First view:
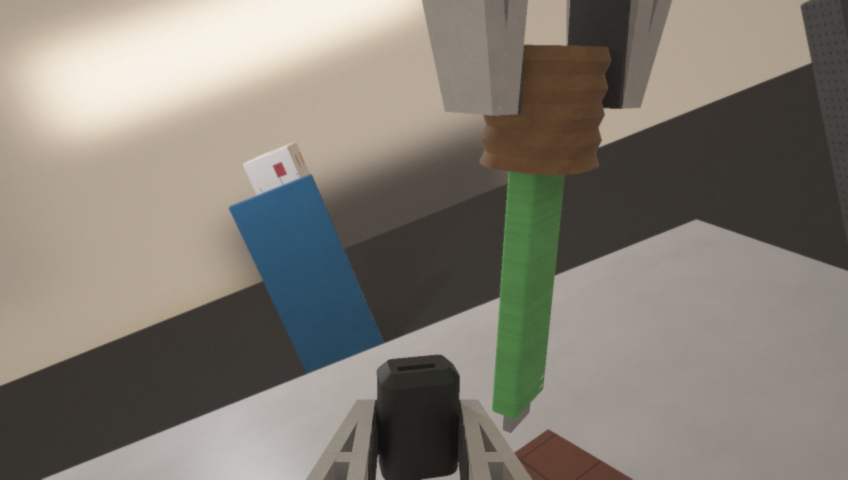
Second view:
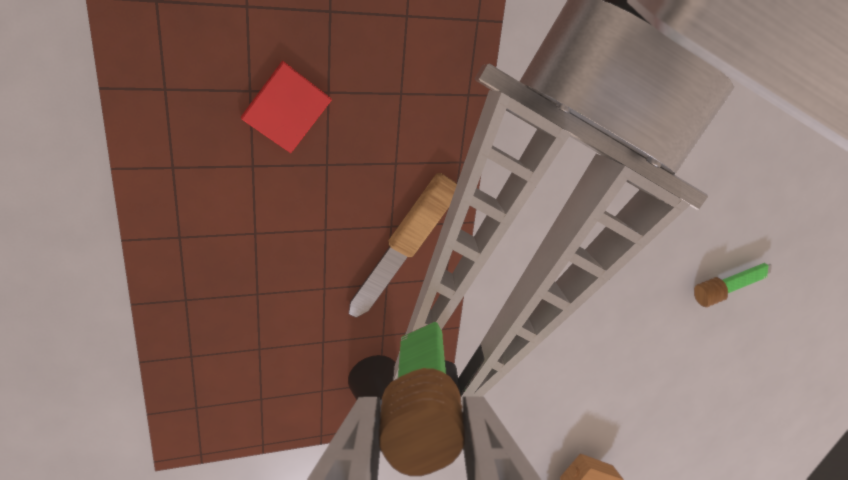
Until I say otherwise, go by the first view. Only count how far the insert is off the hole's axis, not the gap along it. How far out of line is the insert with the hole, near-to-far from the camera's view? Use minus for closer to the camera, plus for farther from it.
-20.1 mm
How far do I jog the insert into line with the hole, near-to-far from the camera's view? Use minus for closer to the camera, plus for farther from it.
+20.1 mm
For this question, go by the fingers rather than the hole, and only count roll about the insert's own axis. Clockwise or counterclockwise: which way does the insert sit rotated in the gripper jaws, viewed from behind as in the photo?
Counterclockwise
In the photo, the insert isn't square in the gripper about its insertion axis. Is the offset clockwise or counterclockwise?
Counterclockwise
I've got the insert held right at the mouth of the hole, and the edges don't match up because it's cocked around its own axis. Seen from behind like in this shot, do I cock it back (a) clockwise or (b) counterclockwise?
a
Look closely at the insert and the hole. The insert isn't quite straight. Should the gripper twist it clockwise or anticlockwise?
clockwise
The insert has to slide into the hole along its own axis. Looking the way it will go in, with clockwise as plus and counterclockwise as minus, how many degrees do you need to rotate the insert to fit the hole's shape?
+44°
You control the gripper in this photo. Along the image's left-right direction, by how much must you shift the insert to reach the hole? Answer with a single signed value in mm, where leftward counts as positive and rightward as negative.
+21.0 mm
